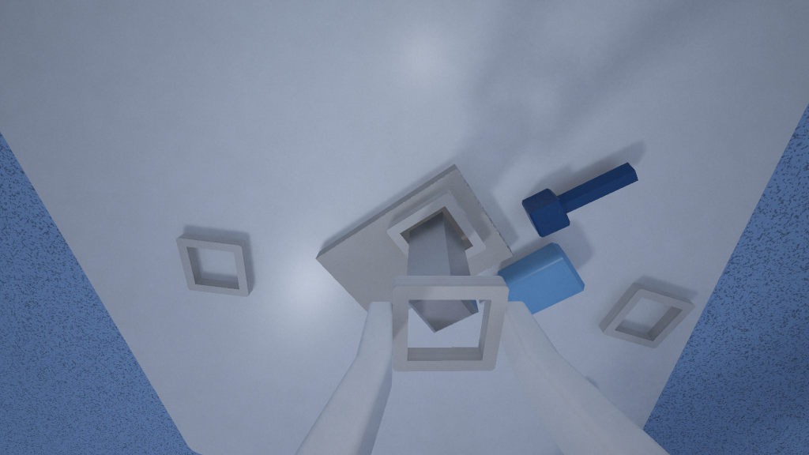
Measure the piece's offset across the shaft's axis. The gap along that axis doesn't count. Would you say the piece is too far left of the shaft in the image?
No

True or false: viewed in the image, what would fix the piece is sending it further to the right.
False

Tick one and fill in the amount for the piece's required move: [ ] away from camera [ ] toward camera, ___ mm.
Toward camera, 1 mm

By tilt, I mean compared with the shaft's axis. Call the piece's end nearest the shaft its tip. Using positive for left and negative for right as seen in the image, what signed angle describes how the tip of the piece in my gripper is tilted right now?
4°

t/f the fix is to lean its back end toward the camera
false
